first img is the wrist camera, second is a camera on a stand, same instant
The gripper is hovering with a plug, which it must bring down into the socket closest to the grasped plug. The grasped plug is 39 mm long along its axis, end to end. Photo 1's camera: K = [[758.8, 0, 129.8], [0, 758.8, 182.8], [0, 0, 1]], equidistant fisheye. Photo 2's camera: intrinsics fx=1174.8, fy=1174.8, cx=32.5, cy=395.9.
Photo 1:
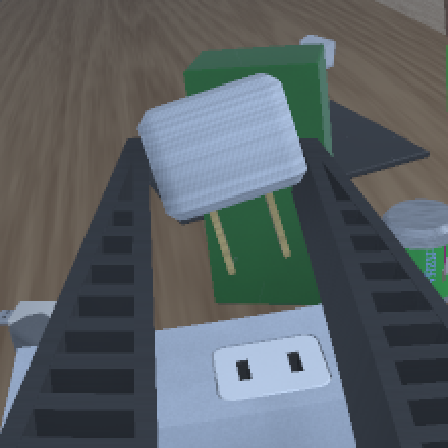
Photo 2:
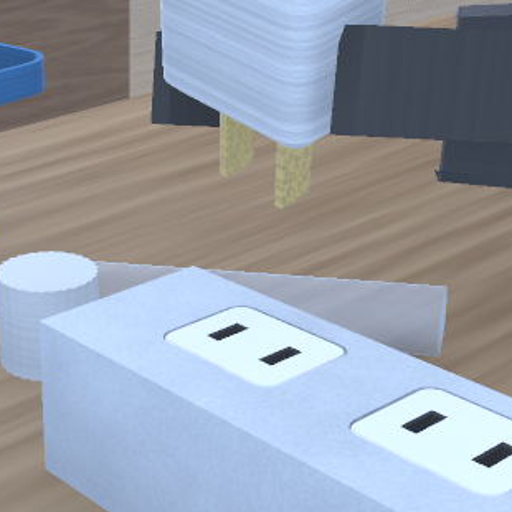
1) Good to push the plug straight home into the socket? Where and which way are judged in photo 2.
Not yet. Tilt the plug's top 16° further from the camera, pivoting on its tip. Then guide it straight in.
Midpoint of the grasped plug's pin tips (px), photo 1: [259, 262]
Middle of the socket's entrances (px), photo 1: [269, 365]
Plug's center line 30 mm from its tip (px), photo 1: [218, 134]
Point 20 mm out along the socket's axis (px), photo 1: [263, 297]
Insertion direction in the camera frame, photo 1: [0.16, 0.91, 0.39]
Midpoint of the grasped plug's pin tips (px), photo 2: [263, 184]
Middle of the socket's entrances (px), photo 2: [253, 343]
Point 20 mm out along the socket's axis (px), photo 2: [259, 237]
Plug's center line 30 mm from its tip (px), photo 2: [267, 14]
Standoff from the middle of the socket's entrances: 29.4 mm
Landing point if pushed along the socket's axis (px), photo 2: [254, 344]
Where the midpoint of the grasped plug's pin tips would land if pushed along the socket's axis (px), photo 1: [268, 366]
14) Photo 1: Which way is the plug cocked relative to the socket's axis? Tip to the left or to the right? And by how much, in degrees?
Right, 11°
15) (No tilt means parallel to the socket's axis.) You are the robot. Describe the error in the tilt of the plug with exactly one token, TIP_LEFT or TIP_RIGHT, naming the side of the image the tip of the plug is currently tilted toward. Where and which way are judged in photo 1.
TIP_RIGHT
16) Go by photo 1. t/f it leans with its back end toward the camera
false
